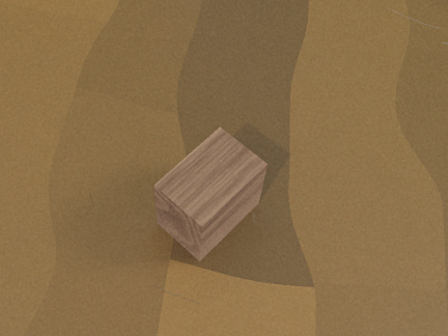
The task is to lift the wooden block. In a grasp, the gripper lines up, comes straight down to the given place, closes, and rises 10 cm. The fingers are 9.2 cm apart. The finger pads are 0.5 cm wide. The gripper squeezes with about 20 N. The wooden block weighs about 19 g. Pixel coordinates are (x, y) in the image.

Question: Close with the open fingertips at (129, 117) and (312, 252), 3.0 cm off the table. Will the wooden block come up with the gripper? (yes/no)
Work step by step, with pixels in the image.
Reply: Way in: clear.
The fingers overlap it by 0.4 cm from their tips.
Width at the pads: 2.4 cm
Once gripped, the pads press on it head-on.
Weight: about 19 g
Center of mass: (209, 194), 0.1 cm horizontally from the middle of where it's gripped
The pads can hold that.
Answer: yes
